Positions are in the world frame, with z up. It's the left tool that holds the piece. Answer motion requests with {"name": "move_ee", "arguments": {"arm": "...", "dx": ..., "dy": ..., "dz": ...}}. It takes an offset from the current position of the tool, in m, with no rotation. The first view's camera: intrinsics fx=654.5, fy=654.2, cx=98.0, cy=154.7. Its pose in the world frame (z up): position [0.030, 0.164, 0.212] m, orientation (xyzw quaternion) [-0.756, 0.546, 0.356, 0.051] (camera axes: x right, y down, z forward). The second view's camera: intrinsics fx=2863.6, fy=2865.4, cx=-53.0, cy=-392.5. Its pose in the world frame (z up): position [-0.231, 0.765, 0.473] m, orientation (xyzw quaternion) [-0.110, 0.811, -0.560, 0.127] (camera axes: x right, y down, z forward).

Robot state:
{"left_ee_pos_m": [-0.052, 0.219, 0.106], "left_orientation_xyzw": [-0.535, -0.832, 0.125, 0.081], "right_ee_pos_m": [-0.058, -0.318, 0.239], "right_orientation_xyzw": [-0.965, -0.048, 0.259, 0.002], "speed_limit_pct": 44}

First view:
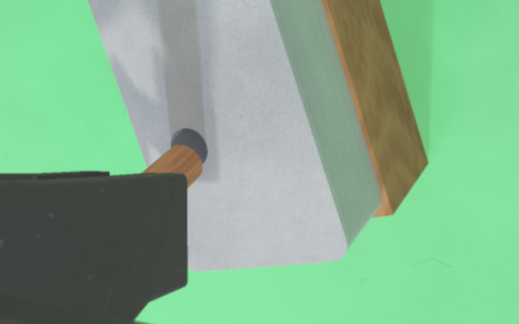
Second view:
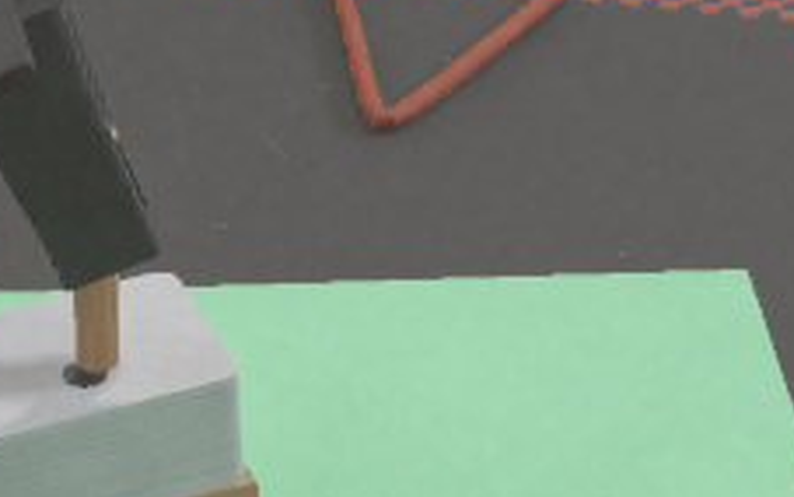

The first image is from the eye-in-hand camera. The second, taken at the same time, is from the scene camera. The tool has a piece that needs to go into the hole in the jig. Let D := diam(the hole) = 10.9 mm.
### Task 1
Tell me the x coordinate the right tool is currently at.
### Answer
-0.058
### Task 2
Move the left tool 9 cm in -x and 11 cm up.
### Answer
{"name": "move_ee", "arguments": {"arm": "left", "dx": -0.090, "dy": 0.000, "dz": 0.110}}
